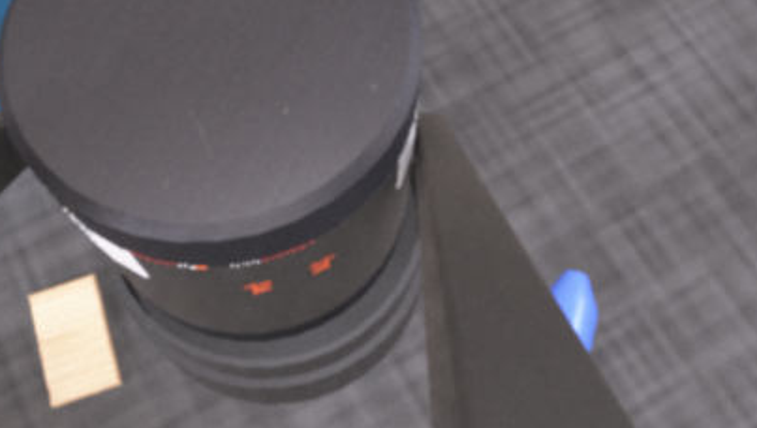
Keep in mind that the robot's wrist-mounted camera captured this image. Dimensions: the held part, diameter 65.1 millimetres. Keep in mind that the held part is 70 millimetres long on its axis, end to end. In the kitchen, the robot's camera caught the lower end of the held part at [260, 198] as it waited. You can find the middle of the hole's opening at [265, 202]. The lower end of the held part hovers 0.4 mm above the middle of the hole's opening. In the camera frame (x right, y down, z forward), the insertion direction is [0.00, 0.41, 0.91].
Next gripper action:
It's lined up and straight, so guide it straight in.

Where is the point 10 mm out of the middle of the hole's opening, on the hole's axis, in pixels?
[260, 186]

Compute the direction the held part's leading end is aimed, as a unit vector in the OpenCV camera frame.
[0.00, 0.41, 0.91]

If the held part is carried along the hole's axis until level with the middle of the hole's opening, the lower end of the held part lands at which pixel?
[260, 198]
